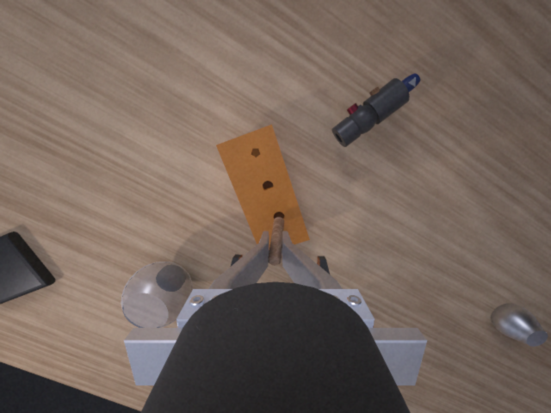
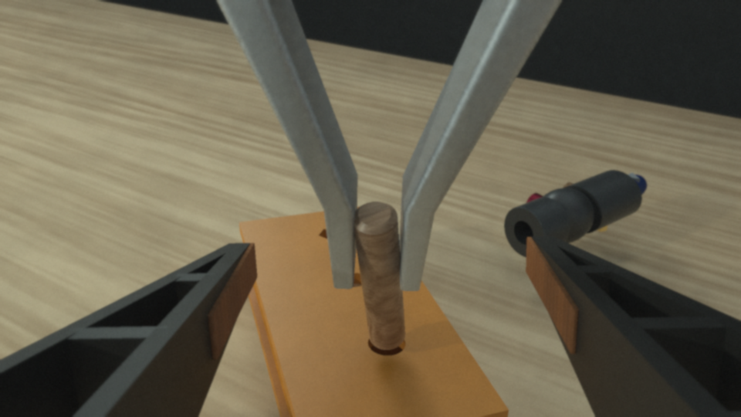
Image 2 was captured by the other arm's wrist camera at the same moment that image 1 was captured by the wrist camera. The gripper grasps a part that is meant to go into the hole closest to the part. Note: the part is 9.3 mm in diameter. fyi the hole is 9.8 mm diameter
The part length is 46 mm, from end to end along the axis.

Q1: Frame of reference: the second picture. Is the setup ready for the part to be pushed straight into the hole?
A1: Not yet. Swing the part's tail end 5° right and 19° to the far side, pivoting on its tip. Move the part 1.9 mm to the far side. Then guide it straight in.
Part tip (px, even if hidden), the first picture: (279, 220)
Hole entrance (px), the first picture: (279, 216)
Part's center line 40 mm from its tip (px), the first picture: (274, 255)
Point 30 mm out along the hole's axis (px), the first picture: (279, 230)
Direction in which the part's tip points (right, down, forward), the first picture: [0.09, -0.58, 0.81]
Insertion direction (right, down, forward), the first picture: [0.00, -0.29, 0.96]
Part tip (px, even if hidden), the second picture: (387, 336)
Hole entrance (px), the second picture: (386, 343)
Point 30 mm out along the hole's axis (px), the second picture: (391, 244)
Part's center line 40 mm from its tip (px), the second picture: (376, 233)
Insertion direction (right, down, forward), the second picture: [-0.02, 0.88, 0.48]
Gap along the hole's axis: 3.7 mm
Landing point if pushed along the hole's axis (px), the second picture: (386, 348)
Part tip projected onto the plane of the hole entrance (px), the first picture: (279, 219)
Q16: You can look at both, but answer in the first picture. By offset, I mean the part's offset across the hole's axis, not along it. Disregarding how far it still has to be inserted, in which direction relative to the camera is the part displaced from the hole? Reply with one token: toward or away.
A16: away
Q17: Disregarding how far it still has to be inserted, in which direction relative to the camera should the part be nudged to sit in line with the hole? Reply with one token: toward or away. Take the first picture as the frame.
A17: toward
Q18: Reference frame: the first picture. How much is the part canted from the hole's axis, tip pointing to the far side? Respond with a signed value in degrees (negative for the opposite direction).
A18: -18
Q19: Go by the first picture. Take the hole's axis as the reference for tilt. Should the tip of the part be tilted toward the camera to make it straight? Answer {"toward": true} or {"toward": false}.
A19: {"toward": false}
